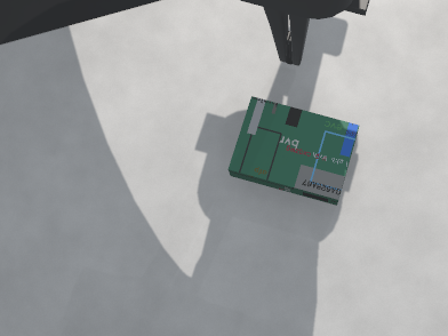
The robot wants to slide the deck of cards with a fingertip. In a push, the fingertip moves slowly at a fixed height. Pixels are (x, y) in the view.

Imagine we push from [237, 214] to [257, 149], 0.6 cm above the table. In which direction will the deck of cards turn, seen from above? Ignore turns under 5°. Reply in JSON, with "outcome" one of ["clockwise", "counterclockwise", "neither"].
{"outcome": "clockwise"}
